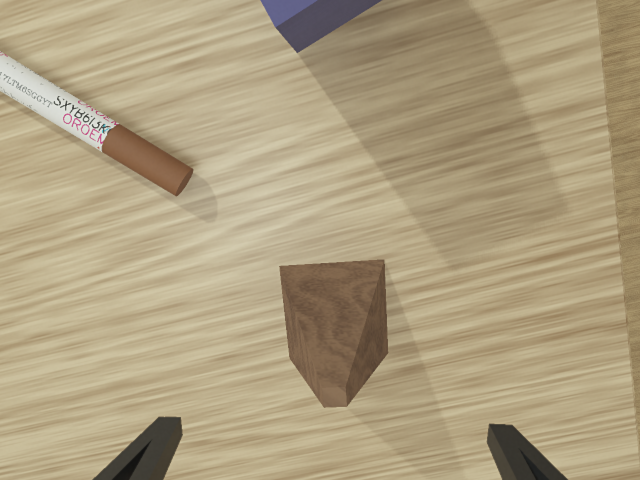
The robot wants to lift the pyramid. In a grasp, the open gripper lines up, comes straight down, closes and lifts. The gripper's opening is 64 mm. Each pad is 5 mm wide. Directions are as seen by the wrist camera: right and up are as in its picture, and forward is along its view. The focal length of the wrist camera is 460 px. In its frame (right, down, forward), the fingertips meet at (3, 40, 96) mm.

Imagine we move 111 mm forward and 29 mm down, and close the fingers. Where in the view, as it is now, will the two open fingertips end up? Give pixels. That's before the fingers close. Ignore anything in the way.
(254, 392) and (397, 394)

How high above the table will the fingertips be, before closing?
55 mm

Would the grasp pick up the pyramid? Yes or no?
No
